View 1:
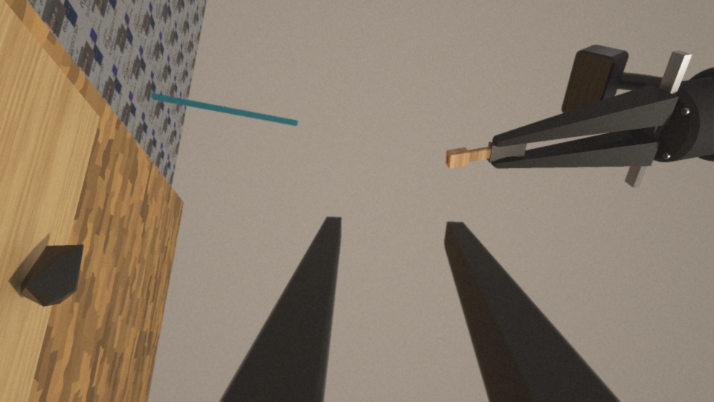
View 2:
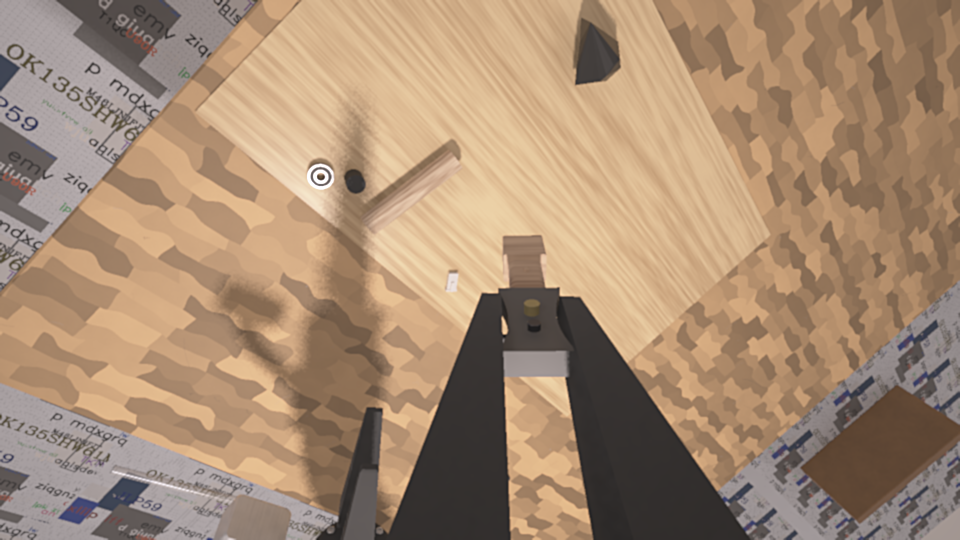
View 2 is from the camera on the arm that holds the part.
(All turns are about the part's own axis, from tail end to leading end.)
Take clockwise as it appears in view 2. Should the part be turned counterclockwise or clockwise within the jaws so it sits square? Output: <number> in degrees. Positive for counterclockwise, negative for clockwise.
-3
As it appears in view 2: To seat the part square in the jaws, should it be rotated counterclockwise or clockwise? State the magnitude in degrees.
Clockwise, 3 degrees
